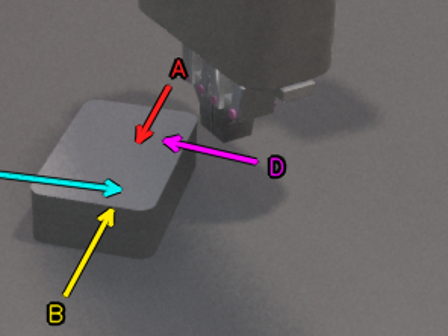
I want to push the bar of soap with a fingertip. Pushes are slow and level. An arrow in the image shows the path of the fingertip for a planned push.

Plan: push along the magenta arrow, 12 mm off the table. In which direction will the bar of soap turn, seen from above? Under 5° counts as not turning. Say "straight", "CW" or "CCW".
CCW
